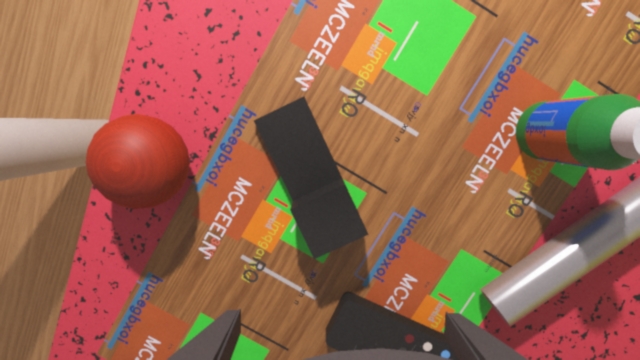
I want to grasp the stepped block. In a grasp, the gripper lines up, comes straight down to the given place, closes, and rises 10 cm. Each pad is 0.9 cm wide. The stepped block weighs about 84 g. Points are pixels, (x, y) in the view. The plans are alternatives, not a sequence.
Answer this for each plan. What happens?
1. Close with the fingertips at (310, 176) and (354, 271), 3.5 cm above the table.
It's held firmly, and lifts cleanly.
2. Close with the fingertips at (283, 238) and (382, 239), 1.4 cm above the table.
It slips out as the fingers close.
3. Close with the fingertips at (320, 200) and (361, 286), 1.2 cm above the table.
A finger hits the stepped block on the way in.
